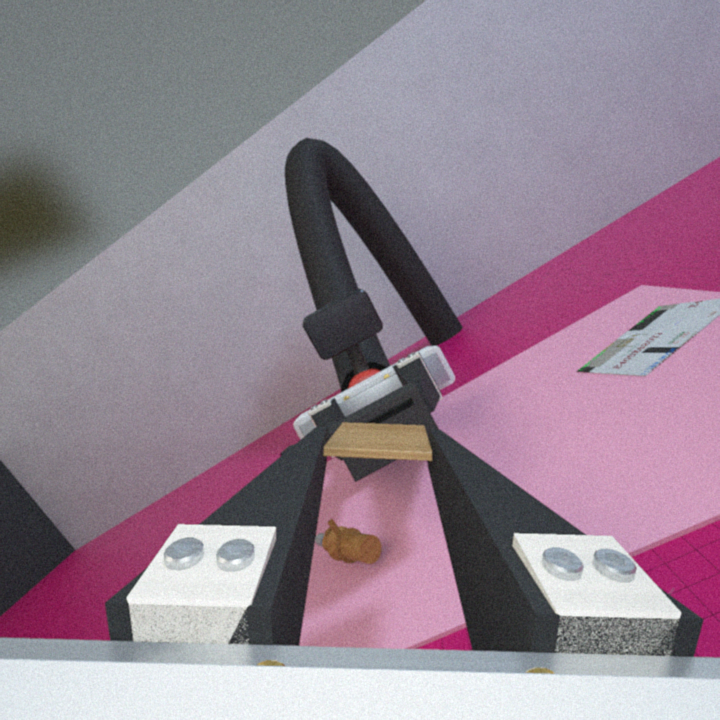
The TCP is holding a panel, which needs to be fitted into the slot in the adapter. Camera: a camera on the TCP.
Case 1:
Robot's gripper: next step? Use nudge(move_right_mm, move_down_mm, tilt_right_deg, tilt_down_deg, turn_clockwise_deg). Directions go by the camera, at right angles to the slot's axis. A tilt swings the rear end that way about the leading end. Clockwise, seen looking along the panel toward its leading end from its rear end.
nudge(-0.1, -0.2, 6, 0, -29)

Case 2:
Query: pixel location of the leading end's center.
x=382, y=427

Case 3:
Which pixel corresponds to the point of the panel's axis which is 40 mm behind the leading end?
x=377, y=450

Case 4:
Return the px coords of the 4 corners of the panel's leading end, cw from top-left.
x=342, y=422, x=423, y=425, x=423, y=431, x=342, y=428

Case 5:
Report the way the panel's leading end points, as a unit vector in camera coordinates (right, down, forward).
[0.10, -0.03, 0.99]

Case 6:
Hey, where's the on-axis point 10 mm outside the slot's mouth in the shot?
x=381, y=422

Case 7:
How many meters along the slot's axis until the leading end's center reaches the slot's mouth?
Can't tell exactly from nearly end-on: probably 0.0100 to 0.0310 m. A side view would help.

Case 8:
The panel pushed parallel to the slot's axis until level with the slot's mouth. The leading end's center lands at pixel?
x=380, y=418

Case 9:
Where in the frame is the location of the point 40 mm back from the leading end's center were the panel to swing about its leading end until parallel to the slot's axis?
x=390, y=449
